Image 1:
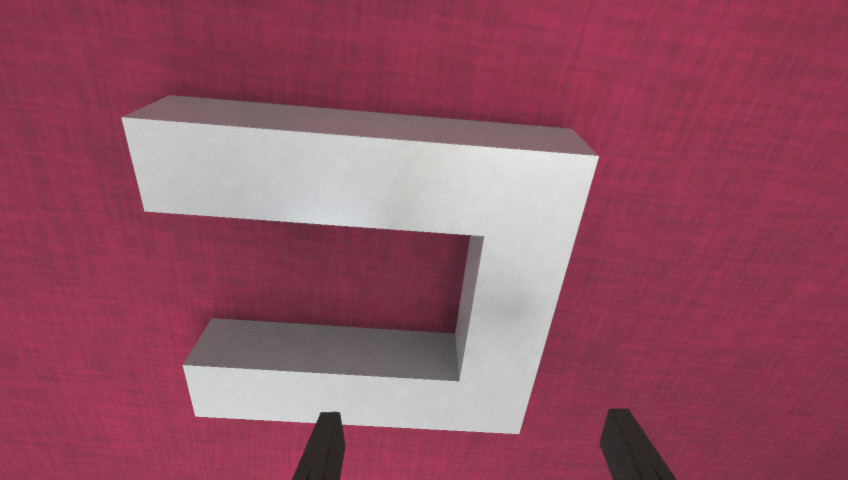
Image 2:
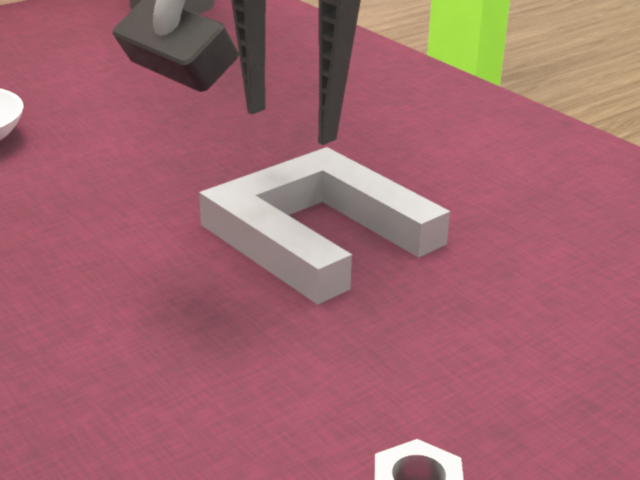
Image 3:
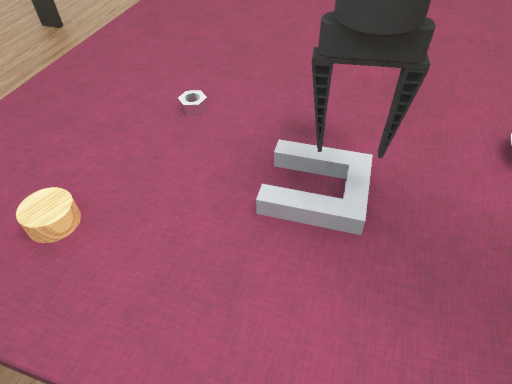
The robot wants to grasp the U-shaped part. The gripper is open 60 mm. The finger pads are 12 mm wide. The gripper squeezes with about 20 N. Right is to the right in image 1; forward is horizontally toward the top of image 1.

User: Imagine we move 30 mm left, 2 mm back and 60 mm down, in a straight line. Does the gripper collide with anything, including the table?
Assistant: Yes

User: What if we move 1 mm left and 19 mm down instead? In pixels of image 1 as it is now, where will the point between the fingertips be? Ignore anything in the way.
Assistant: [464, 367]

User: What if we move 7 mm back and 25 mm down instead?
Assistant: [463, 368]

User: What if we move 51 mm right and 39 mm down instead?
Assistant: [627, 318]
